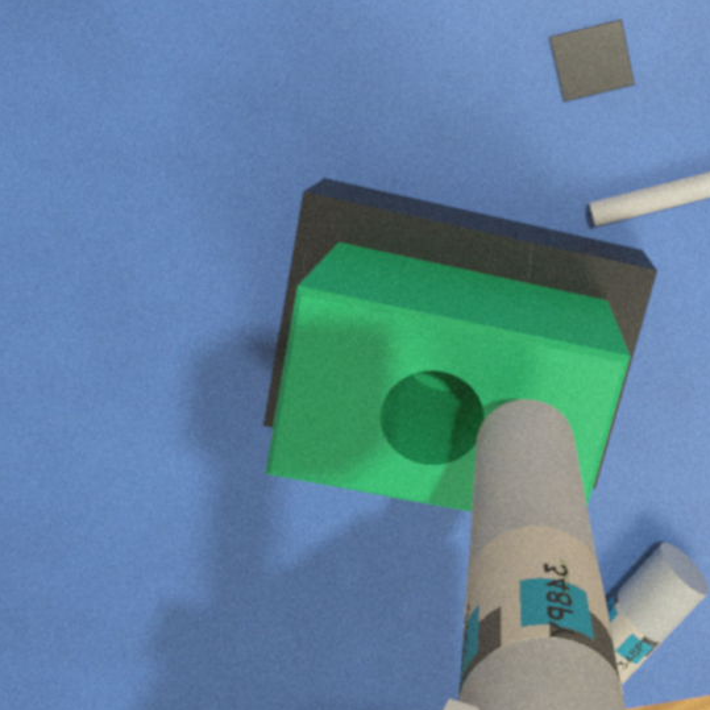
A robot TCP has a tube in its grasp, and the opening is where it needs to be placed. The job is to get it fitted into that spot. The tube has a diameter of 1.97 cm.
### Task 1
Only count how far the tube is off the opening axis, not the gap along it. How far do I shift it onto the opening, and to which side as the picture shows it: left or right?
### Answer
19.9 mm to the left

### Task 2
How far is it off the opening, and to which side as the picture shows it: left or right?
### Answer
19.9 mm to the right

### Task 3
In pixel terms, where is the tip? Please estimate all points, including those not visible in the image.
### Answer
(525,442)

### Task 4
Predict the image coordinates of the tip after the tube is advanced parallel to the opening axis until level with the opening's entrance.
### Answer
(524,413)

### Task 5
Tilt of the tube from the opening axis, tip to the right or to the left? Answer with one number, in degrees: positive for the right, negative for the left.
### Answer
0

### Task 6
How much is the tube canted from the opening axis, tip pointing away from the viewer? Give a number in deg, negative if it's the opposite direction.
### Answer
0

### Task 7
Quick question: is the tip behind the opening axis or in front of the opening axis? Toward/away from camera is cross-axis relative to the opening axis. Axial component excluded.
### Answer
In front

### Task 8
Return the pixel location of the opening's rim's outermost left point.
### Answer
(380,415)

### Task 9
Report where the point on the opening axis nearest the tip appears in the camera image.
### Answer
(426,448)

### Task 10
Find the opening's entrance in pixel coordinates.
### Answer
(432,418)
